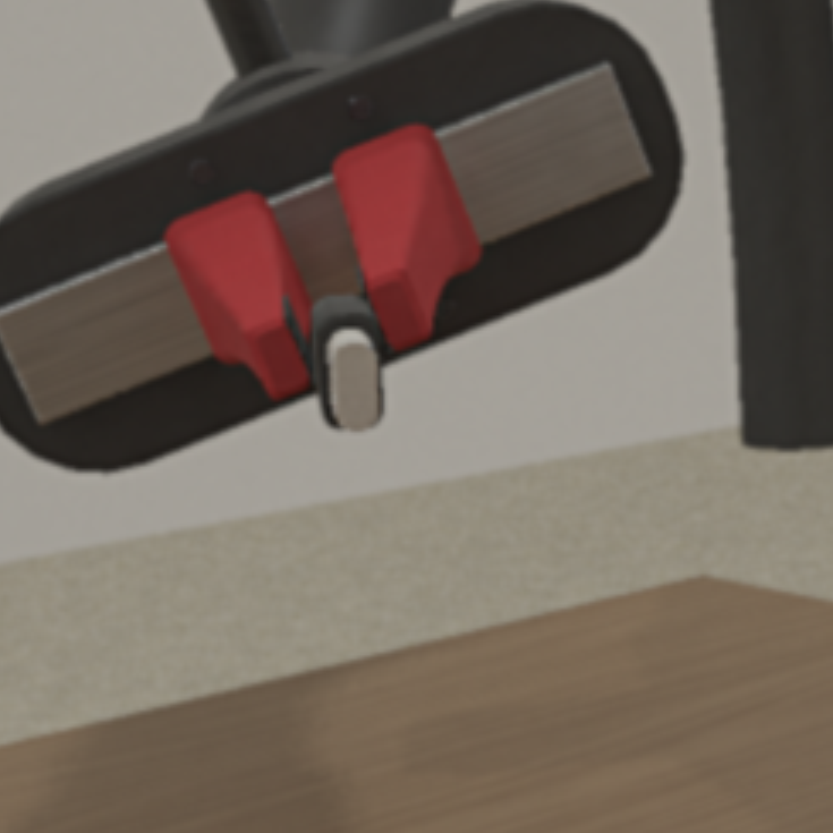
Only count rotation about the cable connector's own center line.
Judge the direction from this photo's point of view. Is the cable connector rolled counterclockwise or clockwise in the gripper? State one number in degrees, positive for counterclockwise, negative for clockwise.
-19
